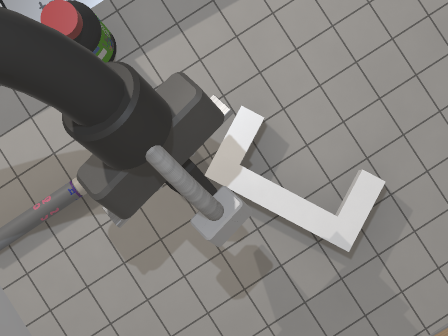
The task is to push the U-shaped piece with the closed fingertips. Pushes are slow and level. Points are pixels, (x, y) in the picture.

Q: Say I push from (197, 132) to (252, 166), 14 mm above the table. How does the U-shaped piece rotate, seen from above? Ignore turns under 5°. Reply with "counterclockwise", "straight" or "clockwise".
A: straight
